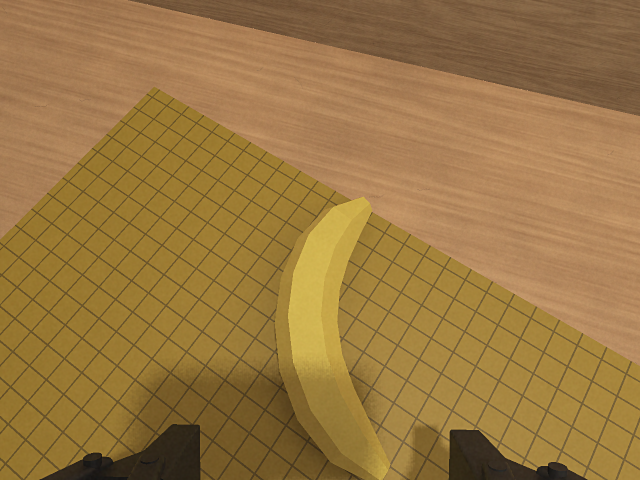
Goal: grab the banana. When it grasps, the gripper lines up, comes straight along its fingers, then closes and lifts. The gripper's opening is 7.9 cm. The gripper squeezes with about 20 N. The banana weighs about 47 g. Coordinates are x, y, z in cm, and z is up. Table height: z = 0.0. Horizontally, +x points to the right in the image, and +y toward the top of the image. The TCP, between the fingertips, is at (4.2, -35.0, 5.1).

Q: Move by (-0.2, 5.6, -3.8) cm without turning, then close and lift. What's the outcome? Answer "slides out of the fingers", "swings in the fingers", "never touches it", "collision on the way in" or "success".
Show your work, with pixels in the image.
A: Open fingertips: (231, 312) and (411, 315)
Their height above the table: 1.3 cm
Way in: clear.
The fingers overlap it by 1.7 cm from their tips.
Width at the pads: 2.8 cm
Once gripped, the pads press on it about 5° from head-on.
Weight: about 47 g
Center of mass: (322, 321)
The pads can hold that.
Answer: success

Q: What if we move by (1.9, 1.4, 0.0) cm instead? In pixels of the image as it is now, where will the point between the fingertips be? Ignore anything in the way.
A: (382, 410)

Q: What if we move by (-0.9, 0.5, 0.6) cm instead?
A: (295, 438)
